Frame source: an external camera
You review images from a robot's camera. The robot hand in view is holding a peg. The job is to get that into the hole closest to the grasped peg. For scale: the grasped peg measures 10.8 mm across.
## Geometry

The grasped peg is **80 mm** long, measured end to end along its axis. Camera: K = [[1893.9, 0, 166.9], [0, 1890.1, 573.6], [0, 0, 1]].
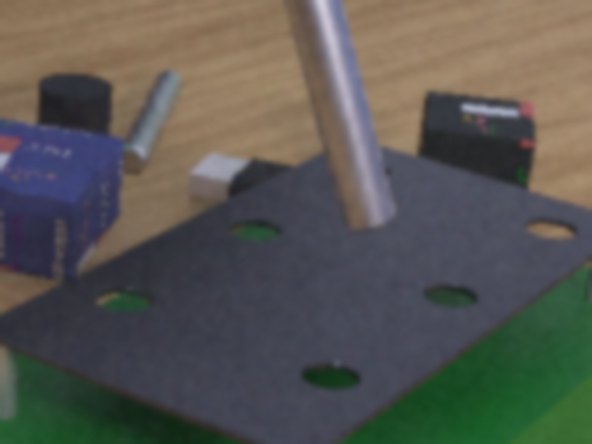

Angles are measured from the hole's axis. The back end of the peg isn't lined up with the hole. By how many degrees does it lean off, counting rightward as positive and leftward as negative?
-21°
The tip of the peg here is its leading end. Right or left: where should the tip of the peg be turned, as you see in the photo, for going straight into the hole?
left
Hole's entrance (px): (330, 375)
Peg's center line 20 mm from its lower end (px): (346, 130)
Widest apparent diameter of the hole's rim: 59 px
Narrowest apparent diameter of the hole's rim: 27 px
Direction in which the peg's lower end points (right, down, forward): [0.29, 0.82, 0.49]
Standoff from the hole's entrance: 35.2 mm
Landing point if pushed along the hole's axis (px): (349, 377)
